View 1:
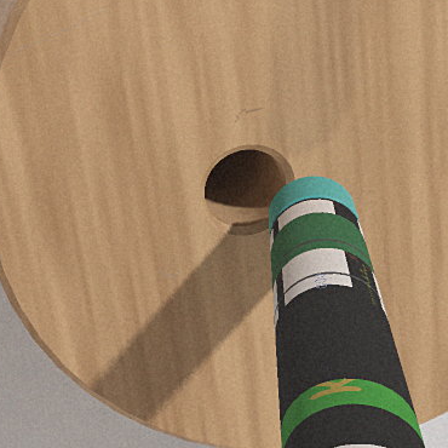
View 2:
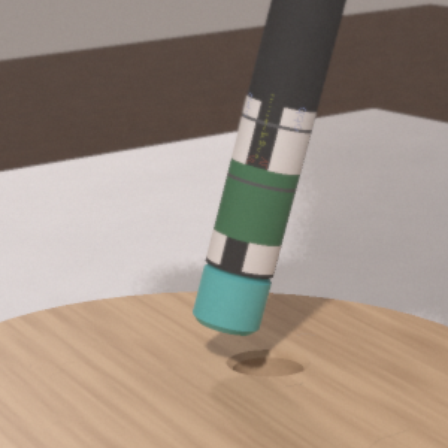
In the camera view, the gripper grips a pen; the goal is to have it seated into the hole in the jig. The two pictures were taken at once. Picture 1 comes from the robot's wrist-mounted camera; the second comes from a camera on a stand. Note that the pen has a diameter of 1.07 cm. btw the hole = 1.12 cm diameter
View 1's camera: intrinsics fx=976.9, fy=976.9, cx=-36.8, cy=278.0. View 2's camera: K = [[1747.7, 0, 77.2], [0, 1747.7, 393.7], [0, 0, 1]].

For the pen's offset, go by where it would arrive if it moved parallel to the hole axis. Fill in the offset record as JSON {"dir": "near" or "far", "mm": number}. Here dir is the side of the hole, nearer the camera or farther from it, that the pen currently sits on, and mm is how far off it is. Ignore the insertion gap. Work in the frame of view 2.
{"dir": "near", "mm": 1}
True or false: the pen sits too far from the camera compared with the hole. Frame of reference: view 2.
False
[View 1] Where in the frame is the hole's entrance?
(246, 190)
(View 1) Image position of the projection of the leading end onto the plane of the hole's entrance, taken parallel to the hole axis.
(296, 197)
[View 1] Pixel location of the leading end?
(311, 212)
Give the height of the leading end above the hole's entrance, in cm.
0.6 cm
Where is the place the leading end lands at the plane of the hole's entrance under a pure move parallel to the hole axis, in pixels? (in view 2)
(224, 364)
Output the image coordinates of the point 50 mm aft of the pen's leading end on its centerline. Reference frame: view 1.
(344, 410)
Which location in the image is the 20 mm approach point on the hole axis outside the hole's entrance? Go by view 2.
(269, 239)
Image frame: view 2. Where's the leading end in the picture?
(224, 326)
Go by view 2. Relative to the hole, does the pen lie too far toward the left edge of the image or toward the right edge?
It lies too far toward the left edge.
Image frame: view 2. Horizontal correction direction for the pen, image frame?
right
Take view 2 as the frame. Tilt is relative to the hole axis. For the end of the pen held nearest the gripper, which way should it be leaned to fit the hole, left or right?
left
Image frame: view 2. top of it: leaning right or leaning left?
right
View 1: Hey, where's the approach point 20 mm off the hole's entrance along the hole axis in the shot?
(291, 244)
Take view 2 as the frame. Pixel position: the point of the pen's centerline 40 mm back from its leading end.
(289, 72)
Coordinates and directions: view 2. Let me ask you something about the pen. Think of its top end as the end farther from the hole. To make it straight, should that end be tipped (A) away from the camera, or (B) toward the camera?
B
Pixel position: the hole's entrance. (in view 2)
(268, 362)
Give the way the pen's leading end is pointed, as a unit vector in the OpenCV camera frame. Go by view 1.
[0.25, -0.40, 0.88]
